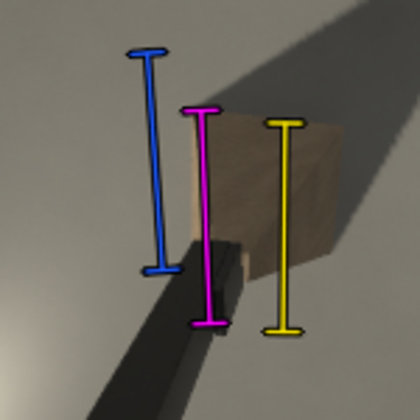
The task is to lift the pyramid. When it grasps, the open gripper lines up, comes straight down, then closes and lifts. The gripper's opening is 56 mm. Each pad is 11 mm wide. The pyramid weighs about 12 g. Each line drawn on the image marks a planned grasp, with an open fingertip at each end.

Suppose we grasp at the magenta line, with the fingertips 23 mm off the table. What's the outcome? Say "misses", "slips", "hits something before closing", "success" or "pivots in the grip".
success
